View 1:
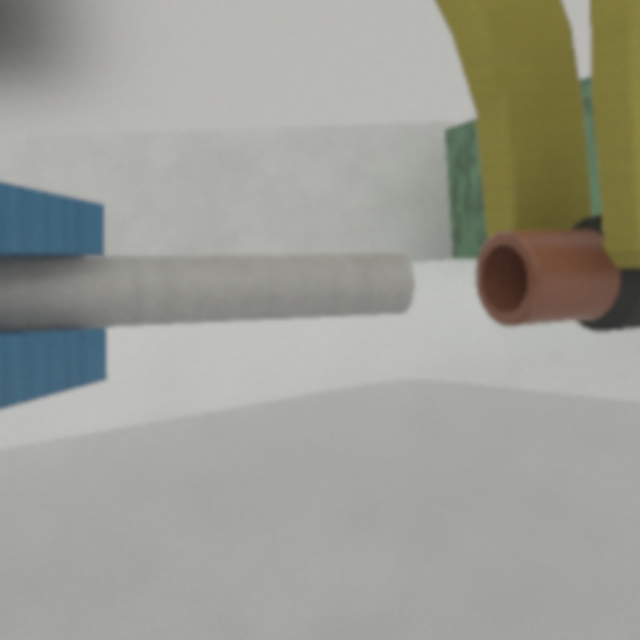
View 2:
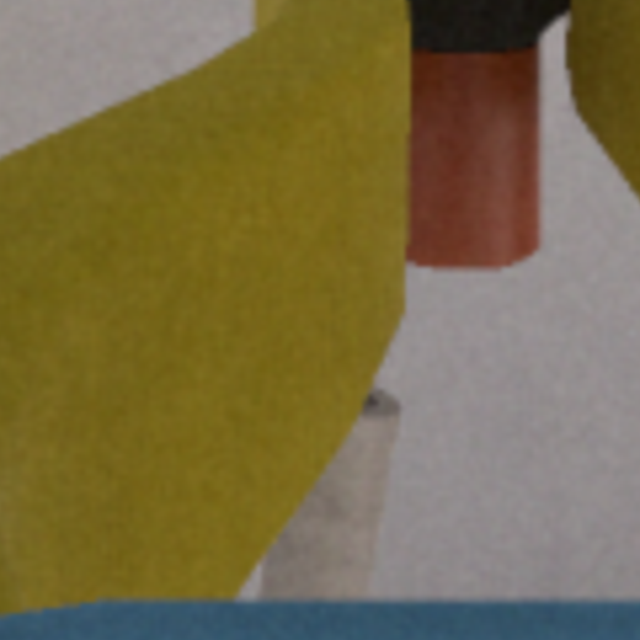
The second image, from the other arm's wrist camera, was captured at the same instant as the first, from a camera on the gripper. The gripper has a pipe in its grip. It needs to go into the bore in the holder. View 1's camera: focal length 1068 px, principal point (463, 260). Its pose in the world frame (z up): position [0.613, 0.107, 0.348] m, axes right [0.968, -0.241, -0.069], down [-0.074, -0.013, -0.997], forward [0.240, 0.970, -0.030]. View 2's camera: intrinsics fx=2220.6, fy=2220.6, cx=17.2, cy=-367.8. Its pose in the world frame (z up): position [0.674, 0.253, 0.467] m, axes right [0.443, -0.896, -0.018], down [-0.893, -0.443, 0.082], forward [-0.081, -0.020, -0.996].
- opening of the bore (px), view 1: (504, 278)
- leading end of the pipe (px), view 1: (400, 283)
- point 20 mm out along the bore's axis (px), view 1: (340, 287)
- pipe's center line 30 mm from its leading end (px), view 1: (93, 292)
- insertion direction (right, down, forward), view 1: [0.76, -0.03, 0.65]
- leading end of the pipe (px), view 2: (347, 396)
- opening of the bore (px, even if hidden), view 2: (451, 244)
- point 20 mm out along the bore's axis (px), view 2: (449, 588)
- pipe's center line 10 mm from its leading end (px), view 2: (317, 565)
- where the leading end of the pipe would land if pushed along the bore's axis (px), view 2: (347, 243)
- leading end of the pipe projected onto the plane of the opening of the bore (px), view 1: (466, 279)

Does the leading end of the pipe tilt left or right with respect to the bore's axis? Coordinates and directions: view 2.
right

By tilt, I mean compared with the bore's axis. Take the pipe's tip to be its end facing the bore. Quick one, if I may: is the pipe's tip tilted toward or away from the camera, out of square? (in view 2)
Away

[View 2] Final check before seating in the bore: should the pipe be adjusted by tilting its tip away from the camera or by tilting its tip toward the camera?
It should be adjusted by tilting its tip 2° toward the camera.

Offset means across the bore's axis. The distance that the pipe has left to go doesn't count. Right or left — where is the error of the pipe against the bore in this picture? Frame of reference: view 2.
Left

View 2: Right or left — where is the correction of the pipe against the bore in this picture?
Right
